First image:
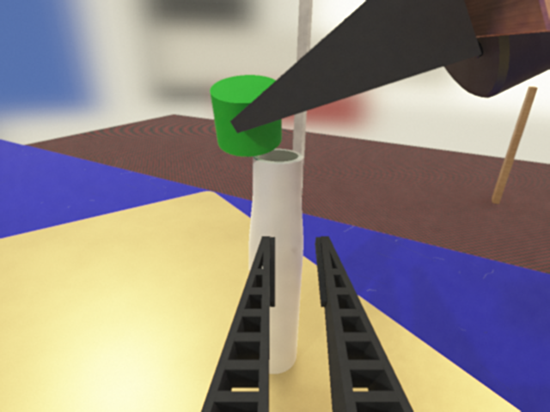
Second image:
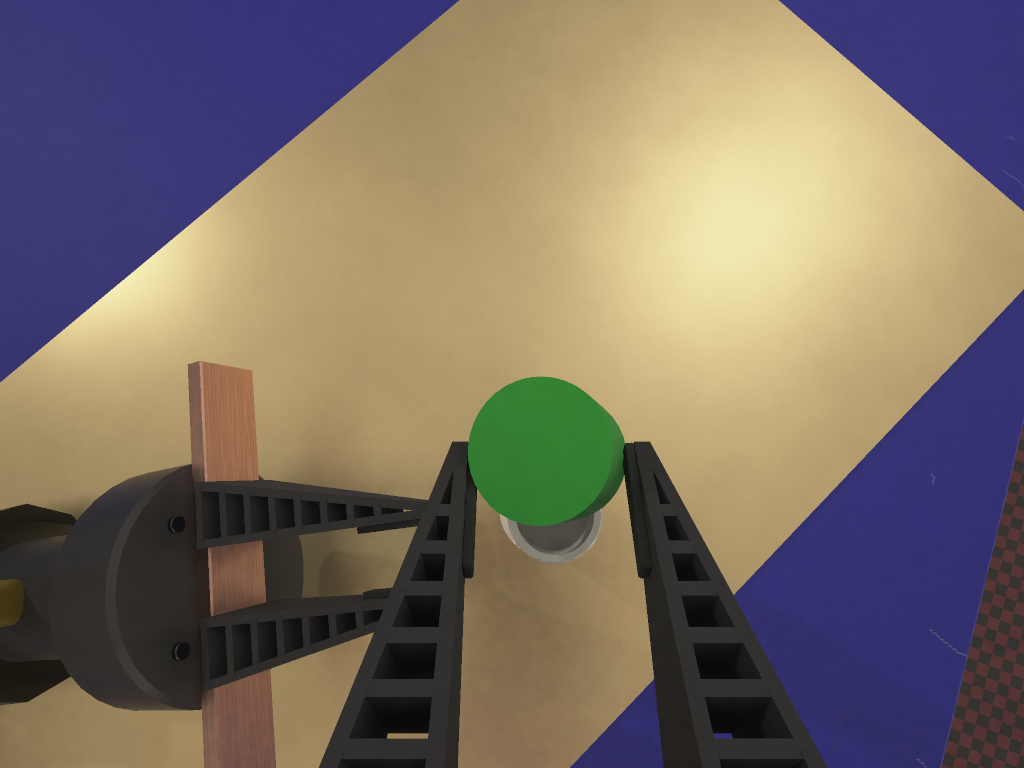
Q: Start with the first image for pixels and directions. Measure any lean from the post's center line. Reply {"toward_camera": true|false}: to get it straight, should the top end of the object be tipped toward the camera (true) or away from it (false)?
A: {"toward_camera": false}
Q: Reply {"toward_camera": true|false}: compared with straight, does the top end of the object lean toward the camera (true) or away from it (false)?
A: {"toward_camera": true}
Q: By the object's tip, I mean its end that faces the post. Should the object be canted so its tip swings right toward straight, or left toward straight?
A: Left
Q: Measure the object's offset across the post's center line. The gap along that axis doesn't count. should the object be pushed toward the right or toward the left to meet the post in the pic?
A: toward the right
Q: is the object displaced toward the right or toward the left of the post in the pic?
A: toward the left
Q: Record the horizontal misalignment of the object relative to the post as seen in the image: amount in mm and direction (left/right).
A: 11.9 mm left
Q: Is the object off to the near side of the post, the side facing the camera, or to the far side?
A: far
